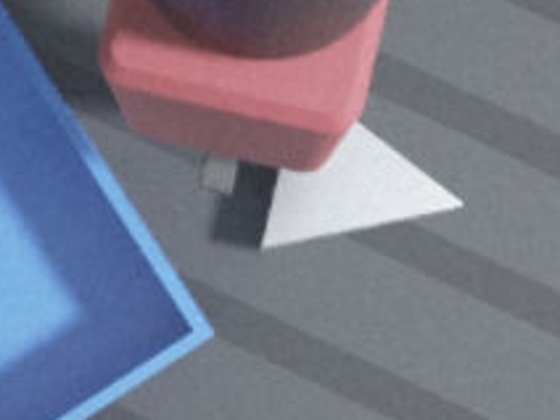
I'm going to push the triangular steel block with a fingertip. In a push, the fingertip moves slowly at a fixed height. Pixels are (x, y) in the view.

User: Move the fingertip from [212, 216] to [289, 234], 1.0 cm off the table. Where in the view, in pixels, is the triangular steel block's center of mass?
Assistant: [338, 180]

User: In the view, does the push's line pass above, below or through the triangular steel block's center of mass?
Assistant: Below it

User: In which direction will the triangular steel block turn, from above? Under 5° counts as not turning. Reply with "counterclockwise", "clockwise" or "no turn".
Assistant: counterclockwise
